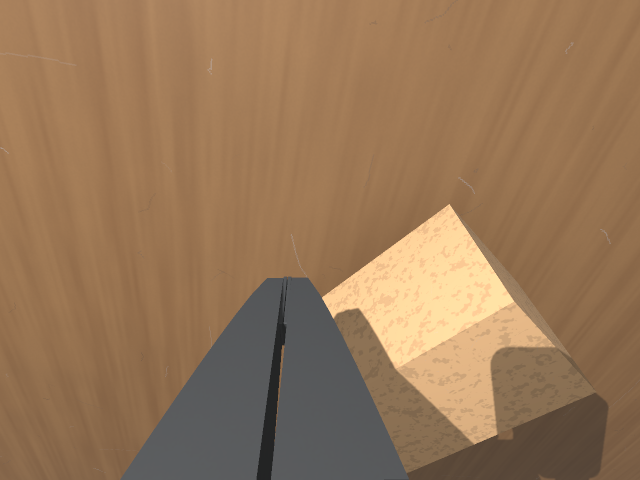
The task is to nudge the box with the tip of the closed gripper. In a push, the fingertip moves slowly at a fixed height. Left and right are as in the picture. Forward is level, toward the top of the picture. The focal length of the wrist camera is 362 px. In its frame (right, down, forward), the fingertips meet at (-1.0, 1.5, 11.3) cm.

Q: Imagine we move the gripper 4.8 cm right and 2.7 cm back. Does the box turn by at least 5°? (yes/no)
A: yes

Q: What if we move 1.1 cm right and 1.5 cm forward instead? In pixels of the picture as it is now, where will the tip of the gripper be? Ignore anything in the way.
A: (323, 246)

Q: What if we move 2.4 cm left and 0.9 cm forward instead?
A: (206, 263)

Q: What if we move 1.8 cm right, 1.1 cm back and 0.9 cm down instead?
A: (344, 294)

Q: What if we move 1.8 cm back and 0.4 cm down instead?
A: (291, 319)

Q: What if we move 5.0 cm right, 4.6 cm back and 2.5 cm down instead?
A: (410, 330)

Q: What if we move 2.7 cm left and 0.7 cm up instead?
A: (196, 302)

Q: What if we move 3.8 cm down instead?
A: (294, 223)
